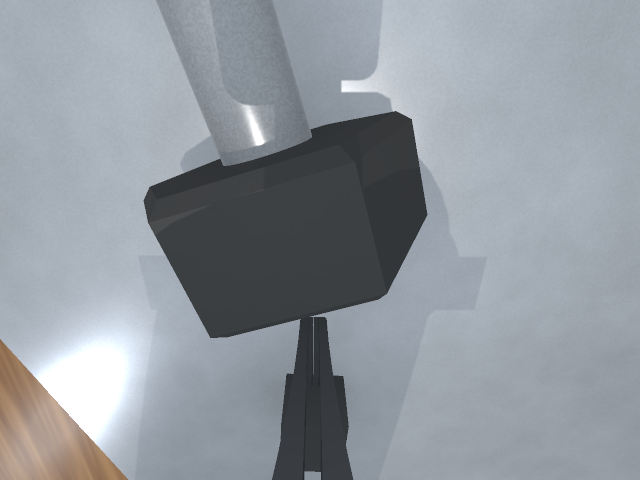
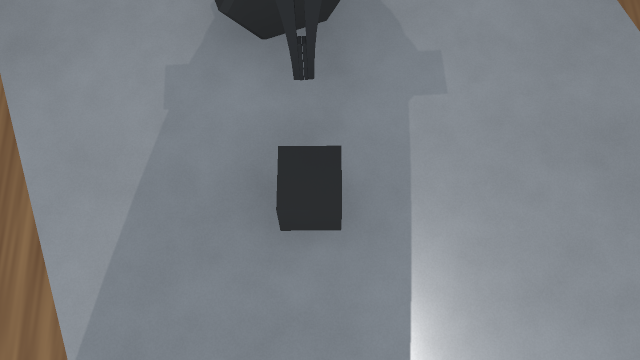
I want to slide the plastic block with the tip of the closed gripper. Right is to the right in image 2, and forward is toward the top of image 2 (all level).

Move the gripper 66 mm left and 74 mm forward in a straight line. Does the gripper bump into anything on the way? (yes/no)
yes
